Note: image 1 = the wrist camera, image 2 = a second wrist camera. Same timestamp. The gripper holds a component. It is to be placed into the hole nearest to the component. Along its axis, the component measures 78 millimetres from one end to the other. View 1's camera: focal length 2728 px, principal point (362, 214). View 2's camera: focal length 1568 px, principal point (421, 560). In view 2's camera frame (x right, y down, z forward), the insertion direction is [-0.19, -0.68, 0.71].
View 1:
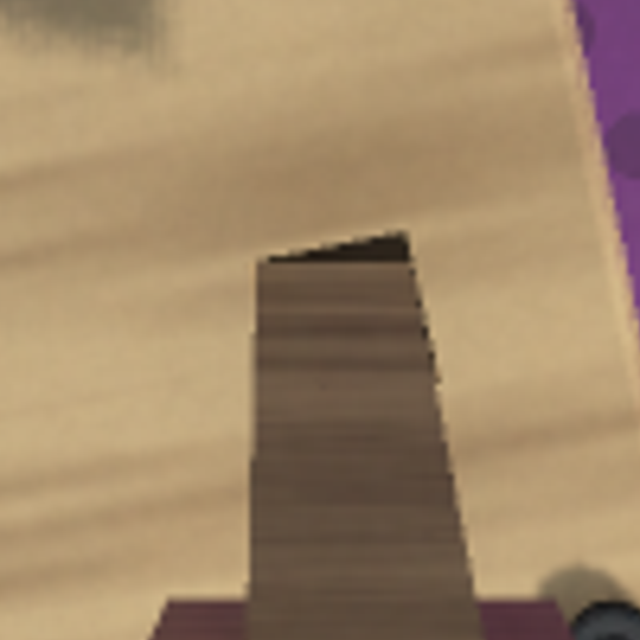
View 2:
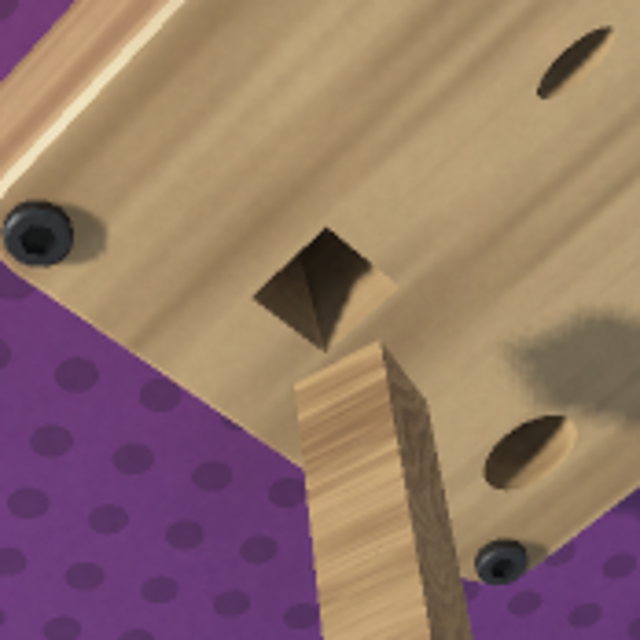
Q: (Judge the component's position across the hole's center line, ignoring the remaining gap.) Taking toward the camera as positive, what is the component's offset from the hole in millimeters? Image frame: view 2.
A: -3.3 mm

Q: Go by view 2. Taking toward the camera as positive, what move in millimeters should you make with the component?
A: 3.3 mm

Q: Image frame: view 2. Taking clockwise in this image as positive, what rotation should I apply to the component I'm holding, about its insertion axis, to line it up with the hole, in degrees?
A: -13°

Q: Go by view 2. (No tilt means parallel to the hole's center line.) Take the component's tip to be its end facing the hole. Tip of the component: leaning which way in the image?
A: Right

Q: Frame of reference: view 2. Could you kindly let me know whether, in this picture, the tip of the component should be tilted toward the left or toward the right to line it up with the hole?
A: The tip should be tilted toward the left.

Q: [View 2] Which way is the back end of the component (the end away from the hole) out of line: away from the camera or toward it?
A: Away from the camera

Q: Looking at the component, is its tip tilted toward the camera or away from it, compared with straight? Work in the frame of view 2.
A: toward

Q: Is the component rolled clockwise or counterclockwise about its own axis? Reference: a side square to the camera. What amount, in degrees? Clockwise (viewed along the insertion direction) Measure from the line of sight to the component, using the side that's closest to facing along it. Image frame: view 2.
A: Counterclockwise, 23 deg
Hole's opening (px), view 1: (343, 323)
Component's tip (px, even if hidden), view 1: (333, 333)
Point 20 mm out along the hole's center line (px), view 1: (319, 428)
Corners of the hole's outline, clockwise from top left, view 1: (245, 262), (405, 230), (440, 383), (282, 413)
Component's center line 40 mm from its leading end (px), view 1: (351, 571)
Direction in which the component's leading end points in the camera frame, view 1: [-0.03, -0.24, 0.97]
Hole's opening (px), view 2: (325, 292)
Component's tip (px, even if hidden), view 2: (360, 387)
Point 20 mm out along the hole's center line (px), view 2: (358, 413)
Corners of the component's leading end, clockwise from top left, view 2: (303, 379), (376, 342), (416, 395), (345, 430)
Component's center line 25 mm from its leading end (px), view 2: (390, 580)
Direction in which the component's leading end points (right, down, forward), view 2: [-0.13, -0.74, 0.66]
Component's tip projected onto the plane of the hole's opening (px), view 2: (340, 315)
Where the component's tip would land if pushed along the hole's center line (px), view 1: (347, 274)
